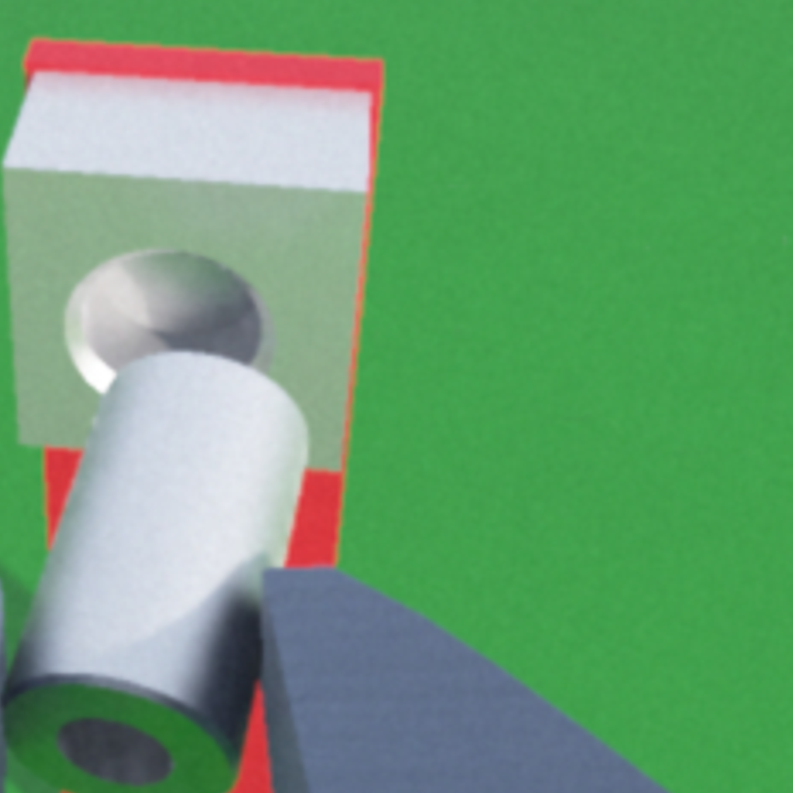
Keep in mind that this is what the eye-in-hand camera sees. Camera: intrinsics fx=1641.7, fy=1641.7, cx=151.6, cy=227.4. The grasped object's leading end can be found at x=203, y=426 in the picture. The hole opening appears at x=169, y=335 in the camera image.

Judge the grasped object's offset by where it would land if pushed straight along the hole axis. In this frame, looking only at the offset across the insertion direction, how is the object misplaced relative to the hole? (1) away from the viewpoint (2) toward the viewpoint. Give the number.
2
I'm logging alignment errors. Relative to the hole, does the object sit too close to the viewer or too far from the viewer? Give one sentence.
It sits too close to the viewer.
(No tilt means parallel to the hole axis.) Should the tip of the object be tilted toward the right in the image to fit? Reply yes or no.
no
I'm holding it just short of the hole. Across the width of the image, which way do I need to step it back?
To the left.
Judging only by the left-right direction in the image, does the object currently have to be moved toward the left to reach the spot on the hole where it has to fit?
Yes
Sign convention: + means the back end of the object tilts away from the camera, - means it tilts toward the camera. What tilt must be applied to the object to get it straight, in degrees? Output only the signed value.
-8
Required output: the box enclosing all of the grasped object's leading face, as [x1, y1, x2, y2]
[101, 352, 308, 494]
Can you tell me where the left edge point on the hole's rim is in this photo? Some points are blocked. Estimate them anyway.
x=79, y=321
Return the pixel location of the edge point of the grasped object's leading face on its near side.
x=214, y=356
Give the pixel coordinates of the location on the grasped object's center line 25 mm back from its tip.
x=130, y=694
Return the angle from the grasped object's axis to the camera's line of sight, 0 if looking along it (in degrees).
51°
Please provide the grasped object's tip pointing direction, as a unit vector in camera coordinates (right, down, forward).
[0.23, -0.66, 0.71]
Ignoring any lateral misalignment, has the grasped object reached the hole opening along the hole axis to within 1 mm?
no
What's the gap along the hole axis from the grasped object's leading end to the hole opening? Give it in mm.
24.5 mm
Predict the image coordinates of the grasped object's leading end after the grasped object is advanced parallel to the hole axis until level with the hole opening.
x=228, y=248
